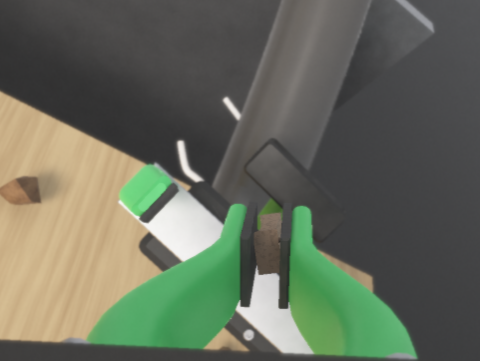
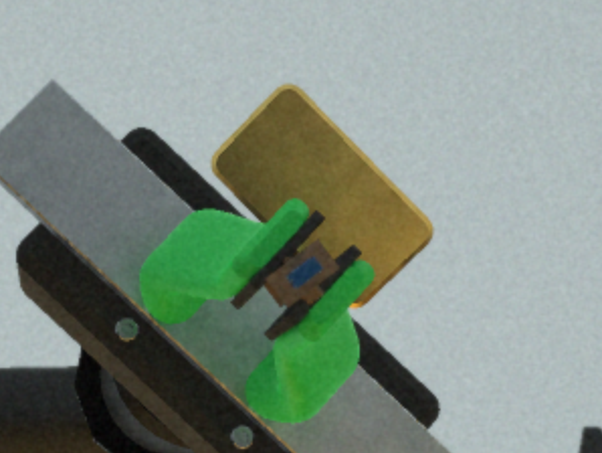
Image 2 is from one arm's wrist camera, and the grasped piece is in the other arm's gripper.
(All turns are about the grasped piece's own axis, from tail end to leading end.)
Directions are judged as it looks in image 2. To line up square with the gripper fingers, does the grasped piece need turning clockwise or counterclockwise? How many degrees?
10° counterclockwise
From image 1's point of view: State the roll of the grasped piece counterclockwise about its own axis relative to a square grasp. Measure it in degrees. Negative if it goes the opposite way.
+10
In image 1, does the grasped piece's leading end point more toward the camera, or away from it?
Away
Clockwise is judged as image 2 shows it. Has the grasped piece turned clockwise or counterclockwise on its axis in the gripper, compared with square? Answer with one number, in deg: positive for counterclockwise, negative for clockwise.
-10
